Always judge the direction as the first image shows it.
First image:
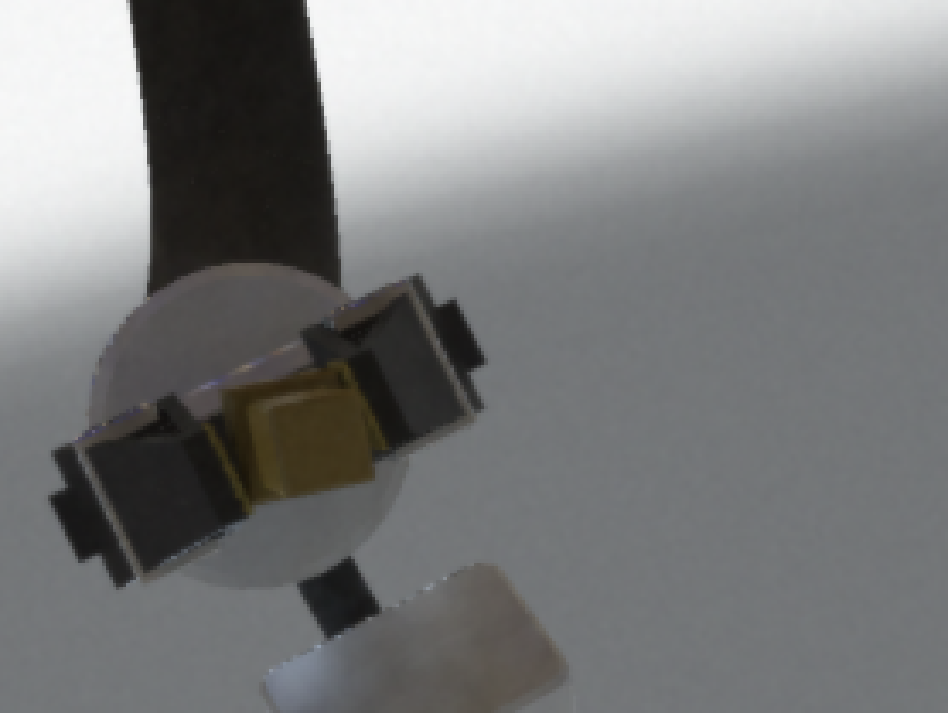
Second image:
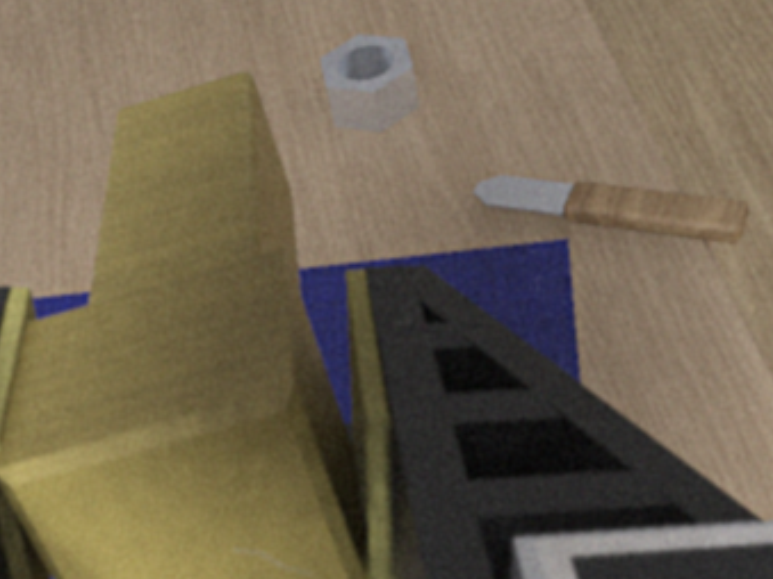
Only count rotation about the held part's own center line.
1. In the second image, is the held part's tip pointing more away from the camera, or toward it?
Away
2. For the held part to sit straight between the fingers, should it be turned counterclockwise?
Yes
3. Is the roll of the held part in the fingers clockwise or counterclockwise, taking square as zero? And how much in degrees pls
Clockwise, 14°
